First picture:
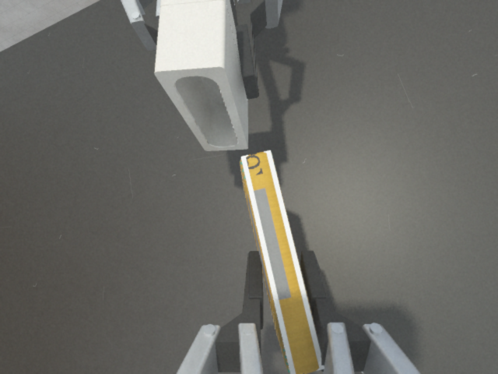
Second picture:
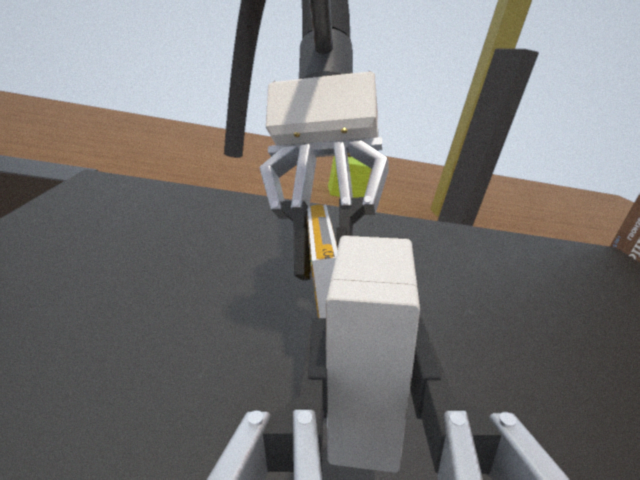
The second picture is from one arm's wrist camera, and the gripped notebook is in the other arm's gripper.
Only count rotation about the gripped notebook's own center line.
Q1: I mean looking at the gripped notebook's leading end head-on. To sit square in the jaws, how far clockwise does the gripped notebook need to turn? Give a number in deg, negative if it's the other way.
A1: 0
